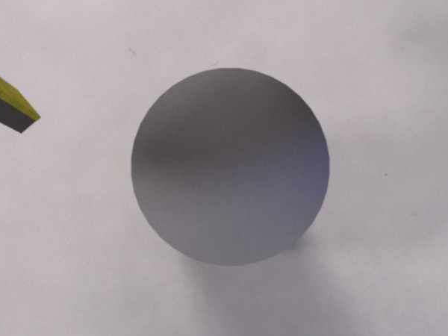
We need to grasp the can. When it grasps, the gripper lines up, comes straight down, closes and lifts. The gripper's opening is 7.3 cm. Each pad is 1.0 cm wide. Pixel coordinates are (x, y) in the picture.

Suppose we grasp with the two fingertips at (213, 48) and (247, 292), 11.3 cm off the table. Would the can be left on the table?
No.
